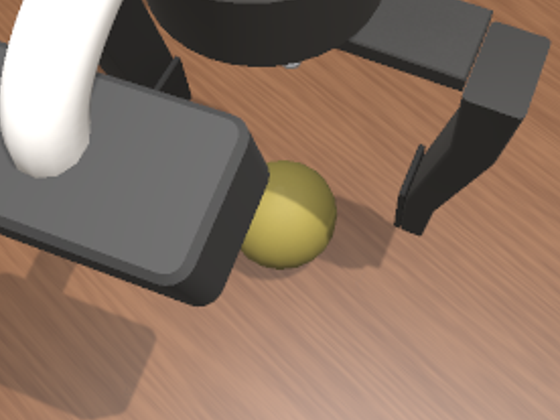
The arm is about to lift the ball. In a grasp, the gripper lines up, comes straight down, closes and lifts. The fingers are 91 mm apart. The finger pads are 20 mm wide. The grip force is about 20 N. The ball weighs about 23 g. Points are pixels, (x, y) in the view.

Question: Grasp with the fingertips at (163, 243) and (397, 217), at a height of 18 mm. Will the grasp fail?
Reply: No
